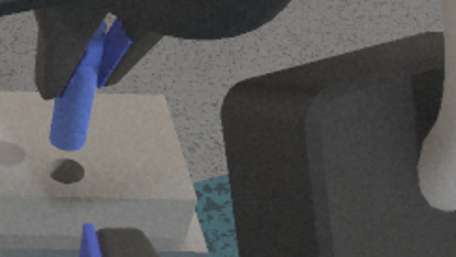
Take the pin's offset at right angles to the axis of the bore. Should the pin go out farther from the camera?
No
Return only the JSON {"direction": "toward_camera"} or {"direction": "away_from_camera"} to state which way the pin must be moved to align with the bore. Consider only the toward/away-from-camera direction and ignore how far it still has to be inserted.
{"direction": "toward_camera"}
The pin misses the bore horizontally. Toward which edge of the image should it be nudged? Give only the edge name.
right
